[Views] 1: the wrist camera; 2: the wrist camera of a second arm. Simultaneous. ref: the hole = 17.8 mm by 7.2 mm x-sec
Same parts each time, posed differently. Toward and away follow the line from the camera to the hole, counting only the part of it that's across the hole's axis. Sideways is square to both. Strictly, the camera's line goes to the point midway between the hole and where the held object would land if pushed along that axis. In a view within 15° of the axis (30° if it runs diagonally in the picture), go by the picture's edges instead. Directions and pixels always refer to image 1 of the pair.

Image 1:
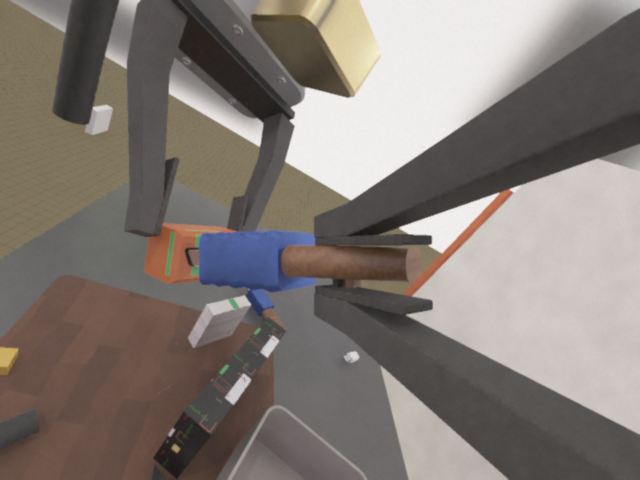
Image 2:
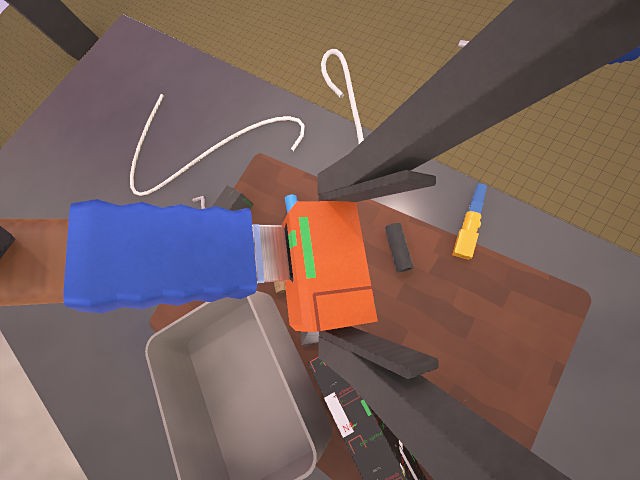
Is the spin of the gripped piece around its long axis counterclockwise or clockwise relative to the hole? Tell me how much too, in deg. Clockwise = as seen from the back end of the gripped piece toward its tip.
0°
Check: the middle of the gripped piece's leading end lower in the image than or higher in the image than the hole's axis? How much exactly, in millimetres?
0.1 mm lower
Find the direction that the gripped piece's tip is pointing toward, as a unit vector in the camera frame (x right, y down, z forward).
[-0.85, 0.01, 0.53]

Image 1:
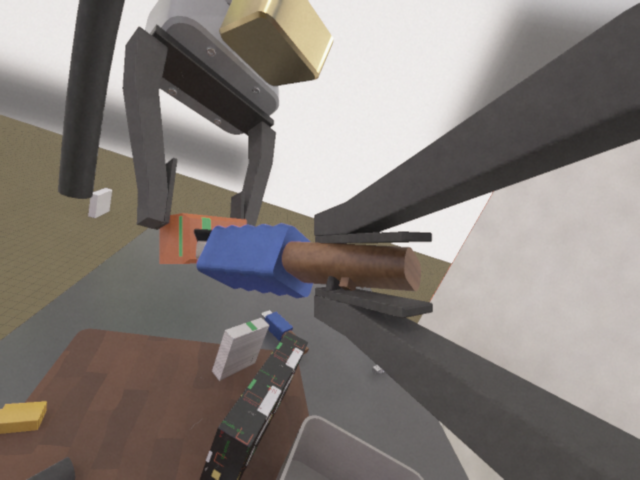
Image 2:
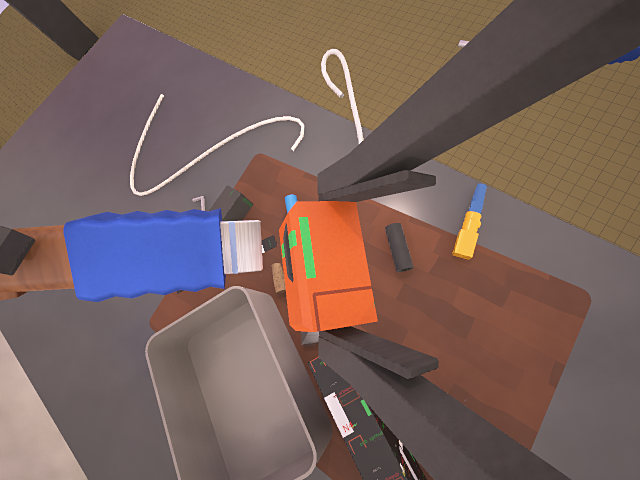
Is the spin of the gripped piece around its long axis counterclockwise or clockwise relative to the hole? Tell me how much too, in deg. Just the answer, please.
27° clockwise
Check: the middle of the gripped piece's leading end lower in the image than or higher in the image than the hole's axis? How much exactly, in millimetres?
8.7 mm lower
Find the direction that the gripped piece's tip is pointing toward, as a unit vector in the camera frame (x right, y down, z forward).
[-0.83, 0.00, 0.56]

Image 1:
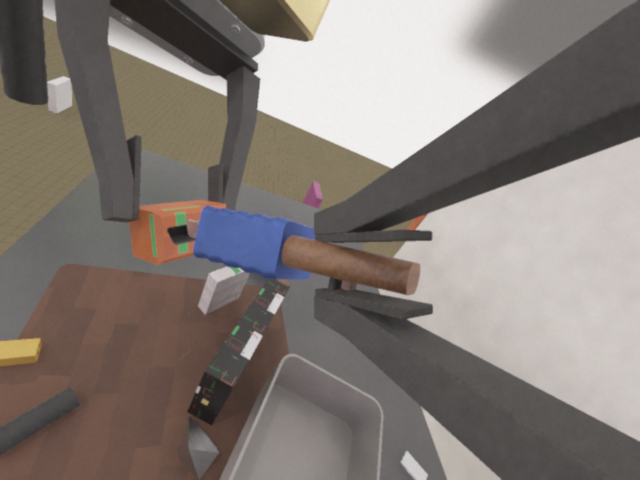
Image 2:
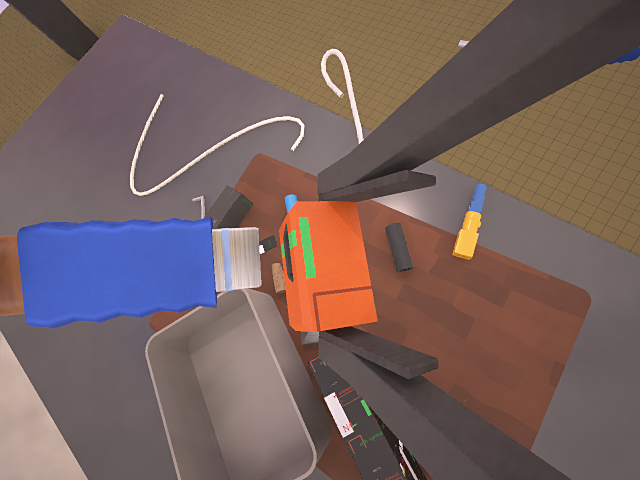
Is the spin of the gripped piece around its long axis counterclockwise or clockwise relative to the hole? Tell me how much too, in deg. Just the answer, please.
18° clockwise
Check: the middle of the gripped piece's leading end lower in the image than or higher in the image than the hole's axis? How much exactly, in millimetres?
2.7 mm higher
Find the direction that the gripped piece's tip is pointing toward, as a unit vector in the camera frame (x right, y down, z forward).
[-0.85, -0.17, 0.49]
